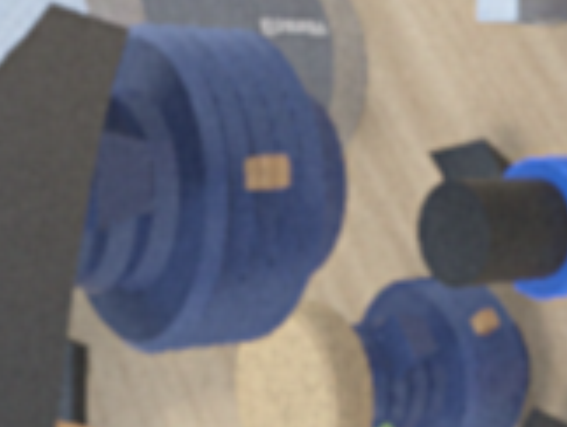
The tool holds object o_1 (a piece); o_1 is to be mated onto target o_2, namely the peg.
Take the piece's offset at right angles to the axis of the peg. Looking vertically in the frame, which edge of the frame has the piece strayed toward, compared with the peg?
The top edge
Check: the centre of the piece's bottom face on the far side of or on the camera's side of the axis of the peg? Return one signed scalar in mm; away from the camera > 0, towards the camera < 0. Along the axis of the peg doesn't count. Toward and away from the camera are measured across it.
11.3
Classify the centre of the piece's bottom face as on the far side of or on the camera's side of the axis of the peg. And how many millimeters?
11.3 mm to the far side
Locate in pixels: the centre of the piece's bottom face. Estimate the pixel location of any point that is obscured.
[290, 184]
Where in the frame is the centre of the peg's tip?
[452, 233]
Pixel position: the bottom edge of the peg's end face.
[454, 288]
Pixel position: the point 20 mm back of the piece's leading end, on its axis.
[169, 188]
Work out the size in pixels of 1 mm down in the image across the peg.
6.7
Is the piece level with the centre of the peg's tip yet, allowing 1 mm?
No
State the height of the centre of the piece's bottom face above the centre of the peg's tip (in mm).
20.8
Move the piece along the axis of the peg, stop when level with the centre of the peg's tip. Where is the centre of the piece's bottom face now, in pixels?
[400, 180]
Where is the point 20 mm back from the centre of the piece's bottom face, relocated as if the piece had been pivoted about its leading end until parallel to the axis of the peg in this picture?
[169, 188]
